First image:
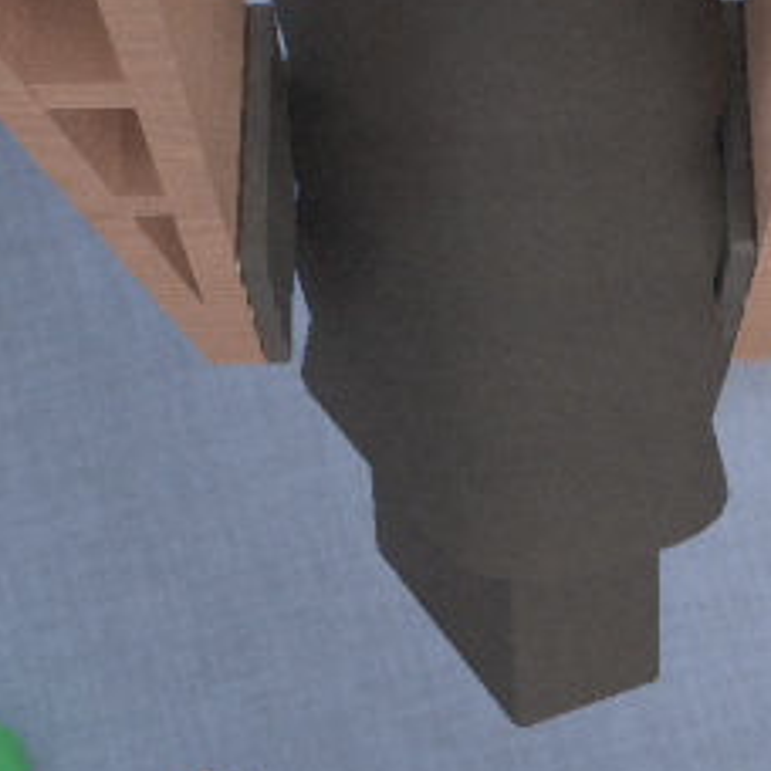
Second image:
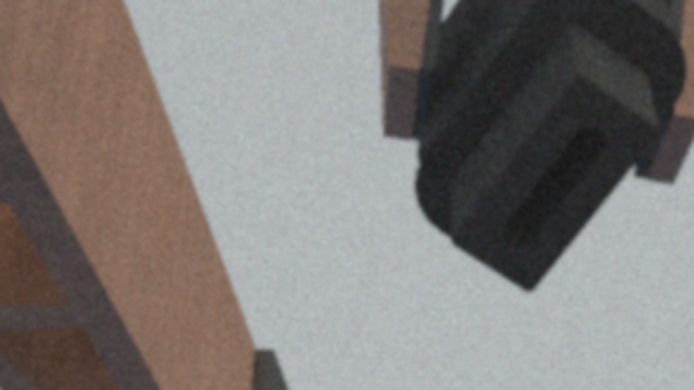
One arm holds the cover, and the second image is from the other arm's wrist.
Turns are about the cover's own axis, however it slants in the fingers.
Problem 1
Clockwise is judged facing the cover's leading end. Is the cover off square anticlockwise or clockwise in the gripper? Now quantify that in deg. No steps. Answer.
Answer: 26° clockwise

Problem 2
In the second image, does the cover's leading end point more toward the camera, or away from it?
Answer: Toward

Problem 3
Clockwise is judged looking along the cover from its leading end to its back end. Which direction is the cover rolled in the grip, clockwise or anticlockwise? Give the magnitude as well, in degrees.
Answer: 26° clockwise
